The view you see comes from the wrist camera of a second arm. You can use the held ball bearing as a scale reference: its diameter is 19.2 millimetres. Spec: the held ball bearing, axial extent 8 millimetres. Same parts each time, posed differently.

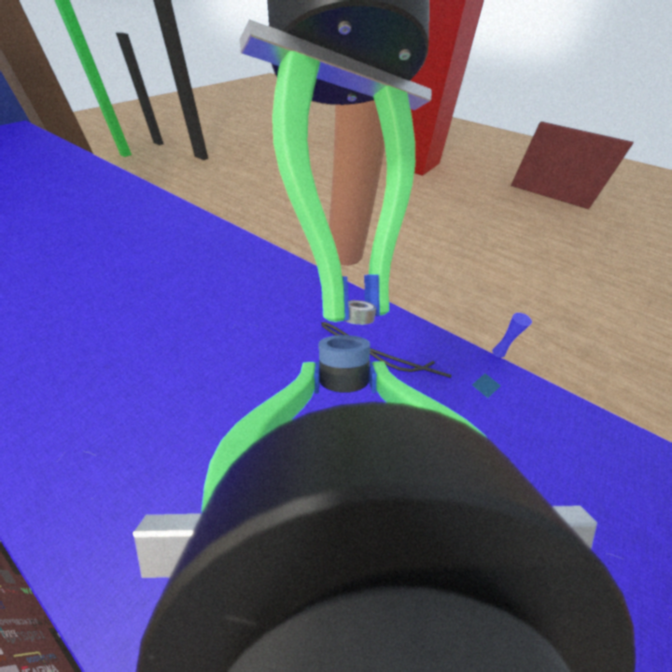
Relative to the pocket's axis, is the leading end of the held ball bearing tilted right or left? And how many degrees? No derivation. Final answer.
5° left

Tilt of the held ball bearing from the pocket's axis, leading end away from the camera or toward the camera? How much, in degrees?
4° away

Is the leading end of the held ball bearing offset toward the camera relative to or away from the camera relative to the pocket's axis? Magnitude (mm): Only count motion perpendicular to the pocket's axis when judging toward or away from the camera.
6 mm away

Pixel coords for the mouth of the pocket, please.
(344, 343)

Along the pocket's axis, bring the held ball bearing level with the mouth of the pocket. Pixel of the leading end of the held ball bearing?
(357, 339)

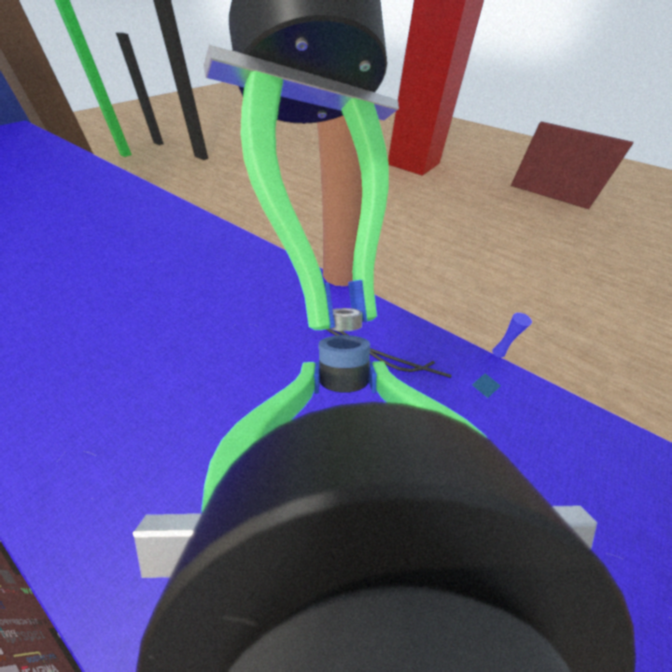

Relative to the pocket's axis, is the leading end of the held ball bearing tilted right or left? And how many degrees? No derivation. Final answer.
0°

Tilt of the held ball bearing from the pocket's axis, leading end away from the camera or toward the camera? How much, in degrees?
0°

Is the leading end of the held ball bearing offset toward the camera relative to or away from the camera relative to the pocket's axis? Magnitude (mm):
0 mm

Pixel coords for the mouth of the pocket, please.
(344, 343)

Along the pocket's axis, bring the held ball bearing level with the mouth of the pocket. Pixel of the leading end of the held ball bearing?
(344, 343)

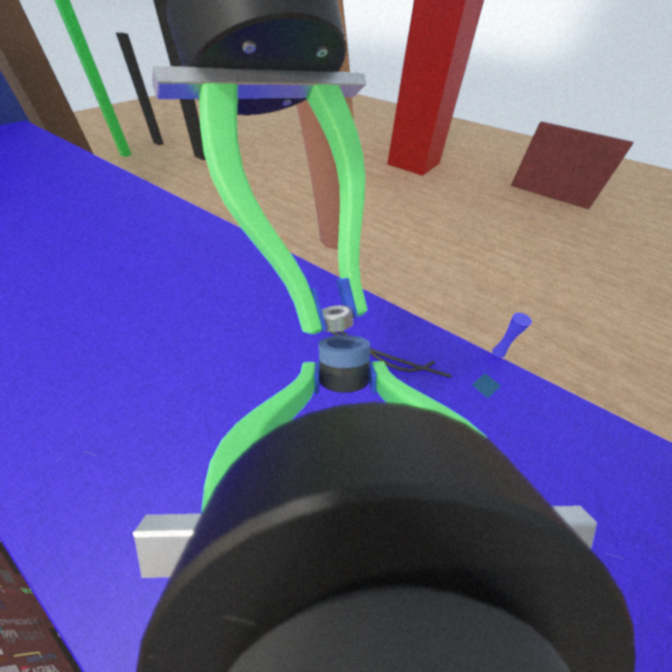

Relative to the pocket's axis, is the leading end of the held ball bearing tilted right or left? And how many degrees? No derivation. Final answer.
7° right

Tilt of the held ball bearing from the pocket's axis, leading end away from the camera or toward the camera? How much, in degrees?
9° away

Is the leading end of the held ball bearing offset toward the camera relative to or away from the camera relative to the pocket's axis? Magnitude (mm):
7 mm away

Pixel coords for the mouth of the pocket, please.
(344, 343)

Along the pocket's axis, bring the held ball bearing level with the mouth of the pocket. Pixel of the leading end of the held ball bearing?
(336, 339)

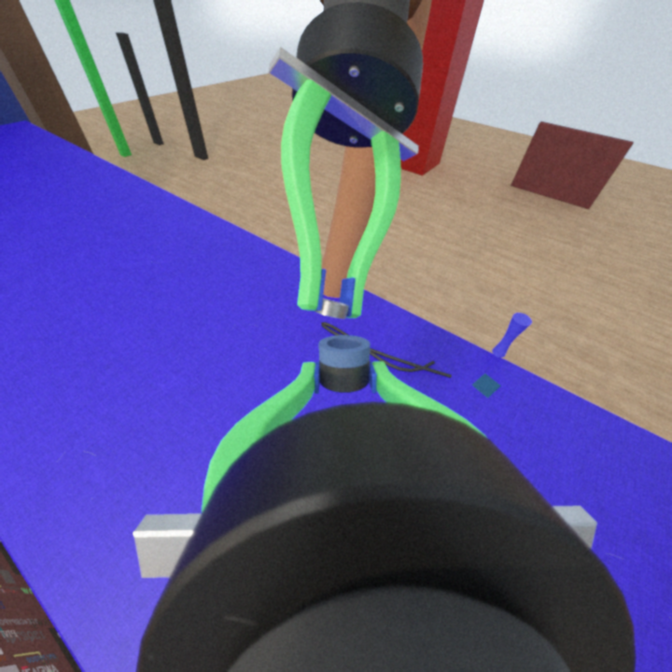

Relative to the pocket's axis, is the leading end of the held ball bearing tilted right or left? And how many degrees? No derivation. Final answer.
15° left

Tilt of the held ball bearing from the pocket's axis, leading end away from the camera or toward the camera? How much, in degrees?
9° toward

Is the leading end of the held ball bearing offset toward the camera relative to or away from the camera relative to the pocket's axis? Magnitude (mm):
12 mm away

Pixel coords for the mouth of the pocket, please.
(344, 343)

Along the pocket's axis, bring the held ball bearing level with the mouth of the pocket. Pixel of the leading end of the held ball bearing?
(329, 336)

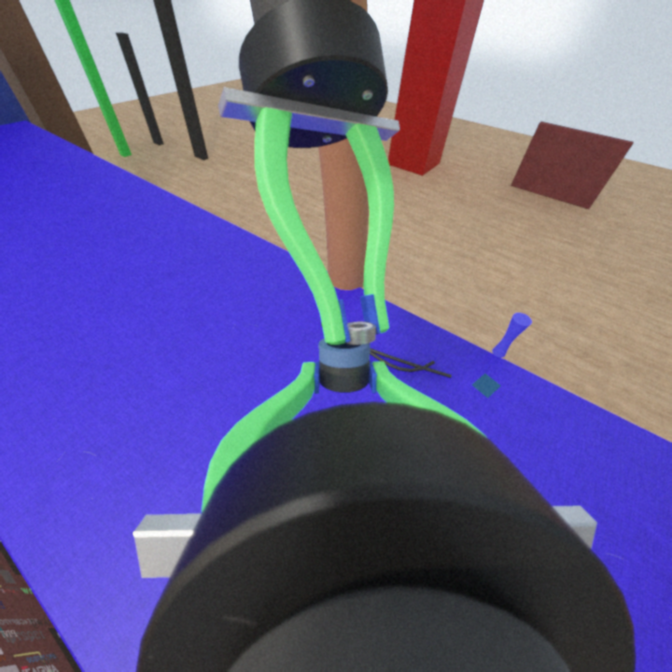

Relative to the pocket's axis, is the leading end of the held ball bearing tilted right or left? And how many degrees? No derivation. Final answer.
3° right

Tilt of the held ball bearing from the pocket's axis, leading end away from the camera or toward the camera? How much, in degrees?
1° toward

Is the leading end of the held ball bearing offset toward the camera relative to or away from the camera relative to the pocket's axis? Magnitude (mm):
5 mm away

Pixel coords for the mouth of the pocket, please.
(344, 343)

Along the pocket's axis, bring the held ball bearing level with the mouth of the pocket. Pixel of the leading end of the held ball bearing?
(358, 340)

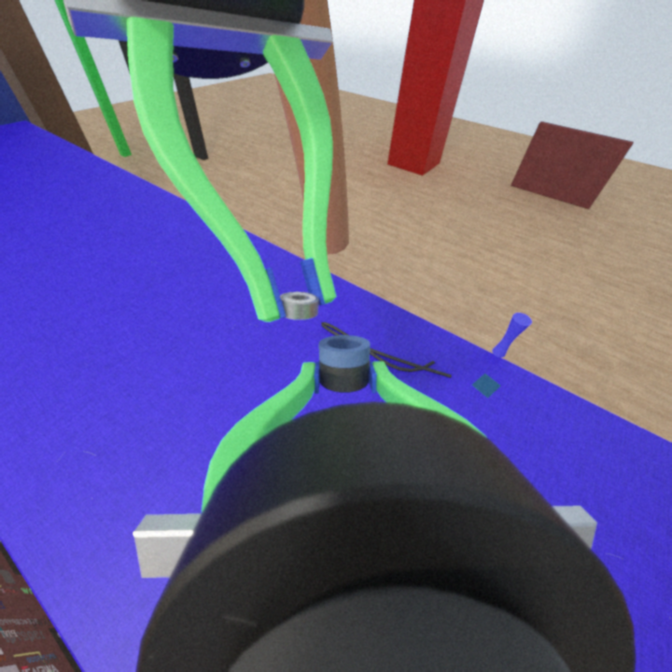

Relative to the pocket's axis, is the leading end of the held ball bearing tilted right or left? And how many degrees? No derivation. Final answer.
4° left

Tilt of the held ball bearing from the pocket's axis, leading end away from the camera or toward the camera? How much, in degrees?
6° away

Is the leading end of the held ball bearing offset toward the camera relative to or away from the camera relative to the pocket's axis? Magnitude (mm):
15 mm toward

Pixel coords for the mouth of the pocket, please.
(344, 343)

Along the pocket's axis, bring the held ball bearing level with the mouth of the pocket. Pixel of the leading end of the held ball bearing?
(300, 353)

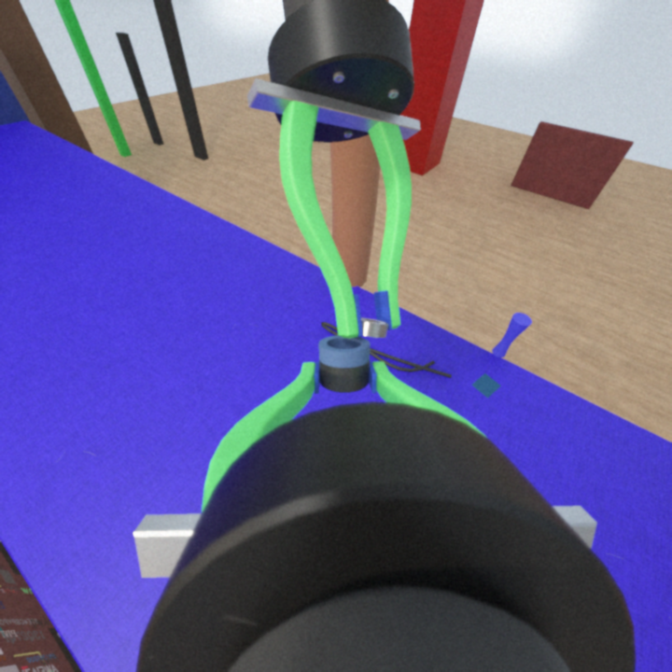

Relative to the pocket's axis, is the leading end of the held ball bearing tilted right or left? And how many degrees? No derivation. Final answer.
9° left

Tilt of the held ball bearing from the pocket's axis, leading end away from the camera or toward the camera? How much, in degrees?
8° toward

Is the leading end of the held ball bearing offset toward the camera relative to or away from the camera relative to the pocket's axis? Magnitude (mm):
11 mm away

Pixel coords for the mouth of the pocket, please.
(344, 343)

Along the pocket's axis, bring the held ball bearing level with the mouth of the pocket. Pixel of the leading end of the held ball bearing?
(369, 337)

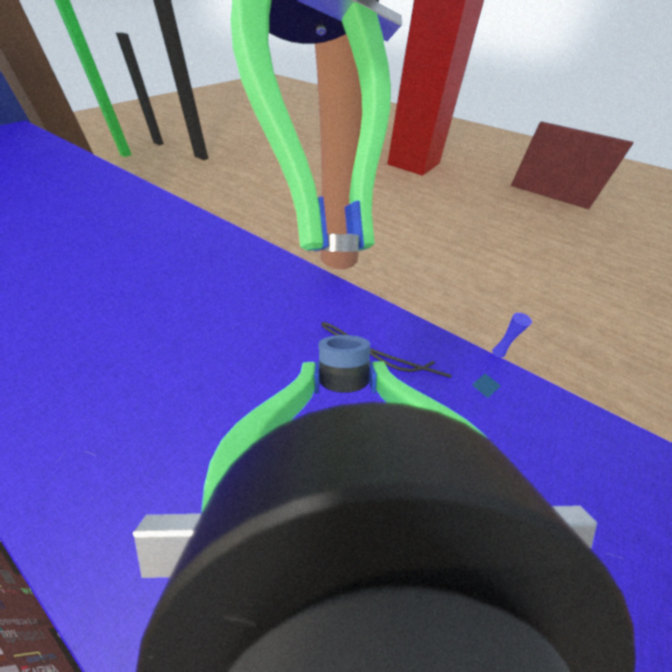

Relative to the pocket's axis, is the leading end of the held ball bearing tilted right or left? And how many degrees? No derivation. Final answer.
2° left

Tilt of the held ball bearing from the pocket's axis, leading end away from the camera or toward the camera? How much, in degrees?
1° toward

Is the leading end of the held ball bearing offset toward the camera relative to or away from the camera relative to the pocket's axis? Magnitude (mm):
2 mm toward

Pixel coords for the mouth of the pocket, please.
(344, 343)

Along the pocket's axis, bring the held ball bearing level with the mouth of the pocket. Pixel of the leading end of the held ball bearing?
(339, 344)
